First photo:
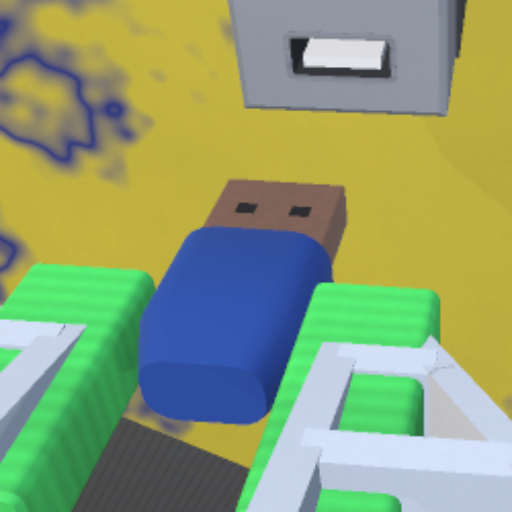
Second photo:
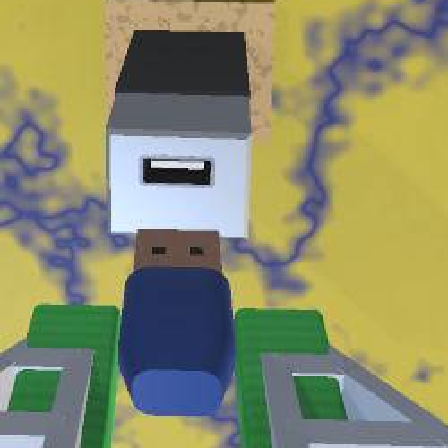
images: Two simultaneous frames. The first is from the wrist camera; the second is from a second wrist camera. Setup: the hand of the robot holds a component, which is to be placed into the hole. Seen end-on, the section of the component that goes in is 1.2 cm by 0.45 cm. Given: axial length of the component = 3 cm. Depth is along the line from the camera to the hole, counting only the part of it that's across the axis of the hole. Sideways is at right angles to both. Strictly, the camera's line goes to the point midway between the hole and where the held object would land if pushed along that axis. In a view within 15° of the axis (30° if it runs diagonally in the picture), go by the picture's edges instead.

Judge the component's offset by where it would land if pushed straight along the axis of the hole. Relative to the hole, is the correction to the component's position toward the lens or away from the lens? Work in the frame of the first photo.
Toward the lens

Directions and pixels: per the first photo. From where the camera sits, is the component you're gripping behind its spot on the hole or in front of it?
Behind

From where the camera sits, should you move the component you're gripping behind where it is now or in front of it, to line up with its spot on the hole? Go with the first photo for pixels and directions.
In front

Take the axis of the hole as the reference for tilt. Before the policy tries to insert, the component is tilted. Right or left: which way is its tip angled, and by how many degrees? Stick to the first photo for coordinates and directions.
Right, 3 degrees

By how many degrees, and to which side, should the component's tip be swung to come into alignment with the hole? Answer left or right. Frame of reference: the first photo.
3 degrees, left

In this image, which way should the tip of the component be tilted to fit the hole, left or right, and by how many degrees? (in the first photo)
Left, 3 degrees
